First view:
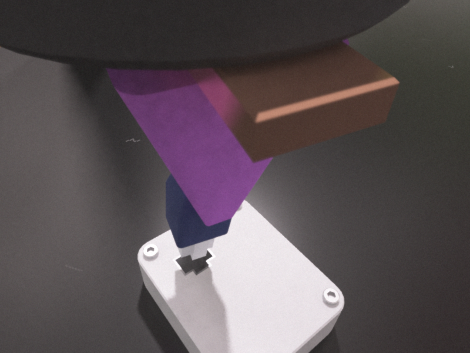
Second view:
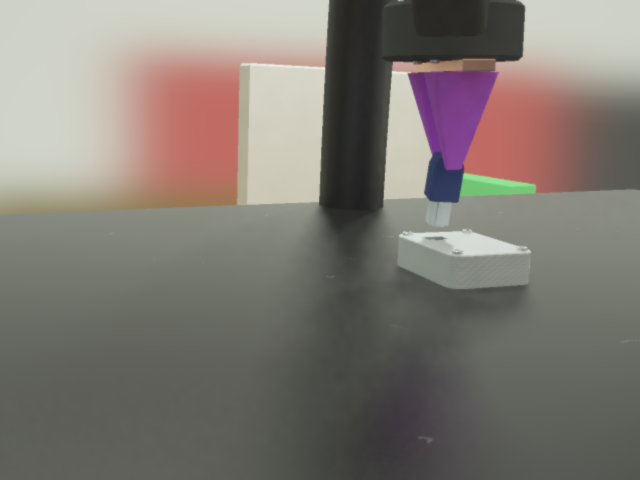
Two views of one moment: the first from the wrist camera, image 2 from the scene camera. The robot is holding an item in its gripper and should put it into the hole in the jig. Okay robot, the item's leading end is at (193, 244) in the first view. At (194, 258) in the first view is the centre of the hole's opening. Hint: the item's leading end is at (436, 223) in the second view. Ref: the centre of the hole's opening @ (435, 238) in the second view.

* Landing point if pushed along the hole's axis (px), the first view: (194, 257)
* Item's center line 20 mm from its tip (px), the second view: (442, 190)
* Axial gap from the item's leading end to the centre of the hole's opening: 8 mm
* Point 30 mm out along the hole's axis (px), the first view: (190, 204)
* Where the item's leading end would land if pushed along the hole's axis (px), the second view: (435, 238)
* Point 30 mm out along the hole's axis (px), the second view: (438, 185)
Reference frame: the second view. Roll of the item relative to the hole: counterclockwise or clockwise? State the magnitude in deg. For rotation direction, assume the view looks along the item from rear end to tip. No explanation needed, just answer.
14 degrees clockwise
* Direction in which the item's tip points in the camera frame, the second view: [-0.11, 0.93, 0.36]
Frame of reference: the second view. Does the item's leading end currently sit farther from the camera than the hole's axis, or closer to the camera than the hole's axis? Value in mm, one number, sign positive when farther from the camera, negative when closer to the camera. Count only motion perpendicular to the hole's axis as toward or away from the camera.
0
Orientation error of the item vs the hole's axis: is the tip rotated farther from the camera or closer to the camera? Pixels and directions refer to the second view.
Farther
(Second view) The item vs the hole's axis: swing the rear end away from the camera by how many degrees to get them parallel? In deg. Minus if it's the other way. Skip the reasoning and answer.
10
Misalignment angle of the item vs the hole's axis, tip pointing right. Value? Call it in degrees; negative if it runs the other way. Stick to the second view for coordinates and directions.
-6
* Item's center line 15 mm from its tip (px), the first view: (196, 224)
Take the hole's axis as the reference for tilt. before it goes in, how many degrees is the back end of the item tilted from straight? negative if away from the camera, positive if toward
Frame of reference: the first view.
+10°
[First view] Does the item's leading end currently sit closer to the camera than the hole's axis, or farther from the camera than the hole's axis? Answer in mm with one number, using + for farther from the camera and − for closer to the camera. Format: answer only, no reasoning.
0
